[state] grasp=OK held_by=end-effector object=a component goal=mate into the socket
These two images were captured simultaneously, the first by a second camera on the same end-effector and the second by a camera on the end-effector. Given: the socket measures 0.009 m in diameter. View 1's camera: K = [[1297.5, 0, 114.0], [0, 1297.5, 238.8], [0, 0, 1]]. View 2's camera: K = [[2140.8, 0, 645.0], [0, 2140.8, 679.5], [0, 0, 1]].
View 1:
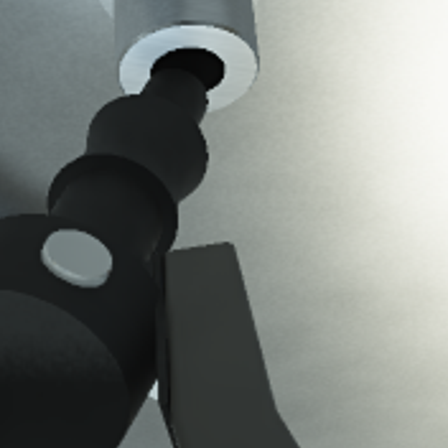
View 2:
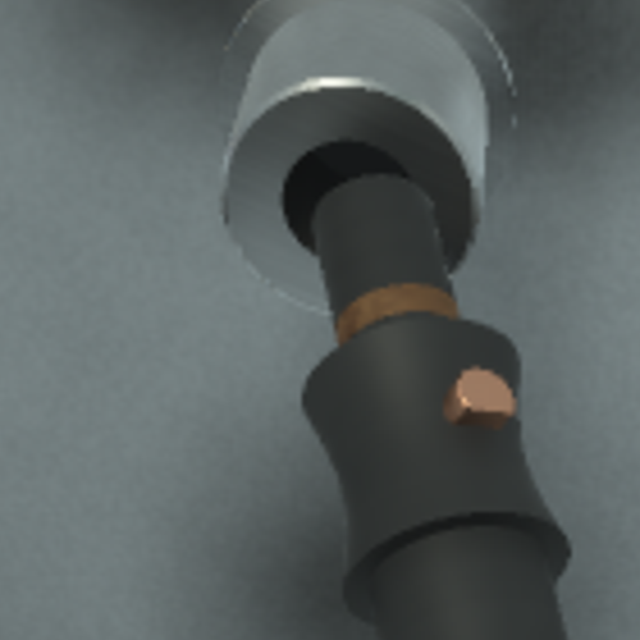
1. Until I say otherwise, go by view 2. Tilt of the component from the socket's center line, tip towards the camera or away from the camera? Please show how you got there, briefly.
Tip at (371, 213)
30 mm back along its center line: (467, 615)
If it were straight, that would be at (329, 458)
The difference has a component of 167.8 px away from the camera
At about 14.83 px/mm, that's 167.8 / 14.83 = 11.3 mm
Its back end leans asin(11.3 / 30) = 22° that way, so its tip points towards the camera
Answer: Towards
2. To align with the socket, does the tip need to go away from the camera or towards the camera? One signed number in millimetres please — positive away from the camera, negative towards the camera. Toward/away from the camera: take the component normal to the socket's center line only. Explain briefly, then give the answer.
View 2: tip at (371, 213), socket at (350, 204)
View 1: tip at (176, 97), socket at (187, 72)
Let g be the gap along the axis, d the offset away from view 2's camera, and s the offset to the right in view 2
s ≈ 1.4 mm
In view 2 it looks 0.3 mm out along the axis: 0.43 g + 0.9 d - 0.01 s = 0.3
In view 1 it looks 2.8 mm out along the axis: 0.76 g - 0.64 d - 0.09 s = 2.8
Solving: g = 3.0 mm, d = -1.1 mm
Answer: 1.1
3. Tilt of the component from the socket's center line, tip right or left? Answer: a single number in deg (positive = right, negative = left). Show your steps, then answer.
Tip at (371, 213)
30 mm back along its center line: (467, 615)
If it were straight, that would be at (329, 458)
The difference has a component of 171.5 px right
At about 17.98 px/mm, that's 171.5 / 17.98 = 9.5 mm
Its back end leans asin(9.5 / 30) = 18° that way, so its tip points left
Answer: -18
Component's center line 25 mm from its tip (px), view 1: (117, 203)
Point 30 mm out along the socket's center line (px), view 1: (204, 289)
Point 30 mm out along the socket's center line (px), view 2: (305, 442)
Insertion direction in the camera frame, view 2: [-0.03, -0.61, 0.79]
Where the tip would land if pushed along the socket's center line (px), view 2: (374, 193)
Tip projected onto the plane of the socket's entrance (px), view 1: (175, 78)
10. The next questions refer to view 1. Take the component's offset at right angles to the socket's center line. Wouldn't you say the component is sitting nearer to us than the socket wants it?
No
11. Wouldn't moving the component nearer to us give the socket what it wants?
Yes
